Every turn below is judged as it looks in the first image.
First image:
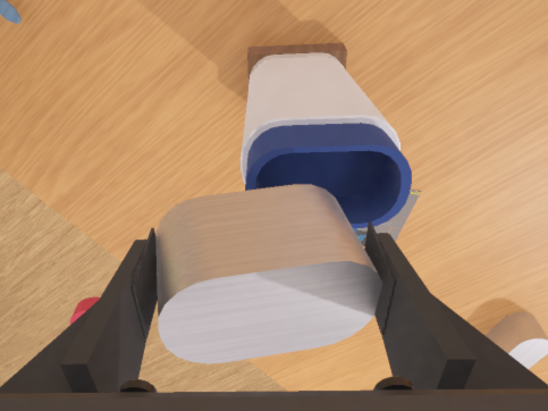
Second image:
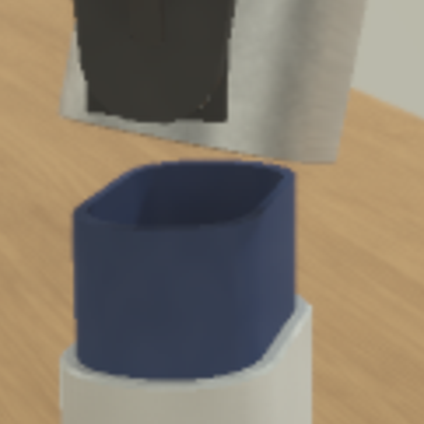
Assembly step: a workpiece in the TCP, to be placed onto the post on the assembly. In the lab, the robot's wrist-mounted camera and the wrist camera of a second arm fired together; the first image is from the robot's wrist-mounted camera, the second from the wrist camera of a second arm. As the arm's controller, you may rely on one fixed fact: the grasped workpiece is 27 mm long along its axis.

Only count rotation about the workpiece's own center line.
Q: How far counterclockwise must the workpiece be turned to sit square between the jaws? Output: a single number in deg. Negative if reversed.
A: 1
